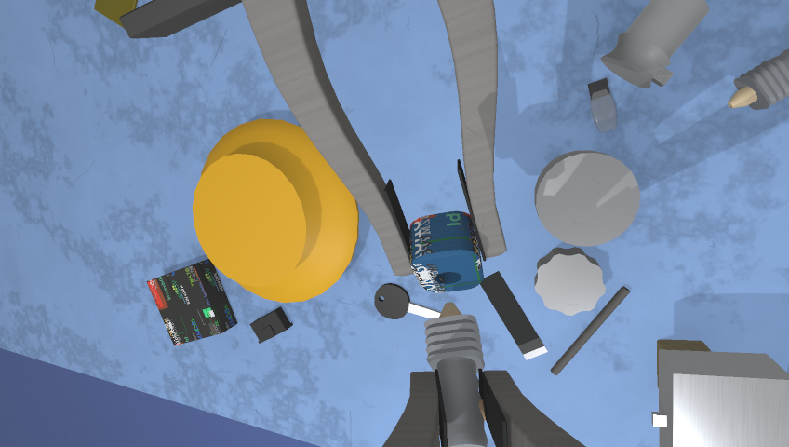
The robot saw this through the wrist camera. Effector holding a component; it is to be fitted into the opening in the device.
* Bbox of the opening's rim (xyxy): [435, 272, 461, 284]
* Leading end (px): [449, 304]
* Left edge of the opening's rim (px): [435, 279]
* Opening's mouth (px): [448, 278]
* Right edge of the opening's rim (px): [461, 277]
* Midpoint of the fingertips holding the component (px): [458, 386]
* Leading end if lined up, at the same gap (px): [449, 298]
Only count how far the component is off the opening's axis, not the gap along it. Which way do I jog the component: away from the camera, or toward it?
toward
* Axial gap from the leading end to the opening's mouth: 7 mm
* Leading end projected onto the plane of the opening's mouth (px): [447, 284]
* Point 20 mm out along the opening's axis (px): [453, 336]
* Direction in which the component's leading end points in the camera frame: [-0.02, -0.78, 0.62]
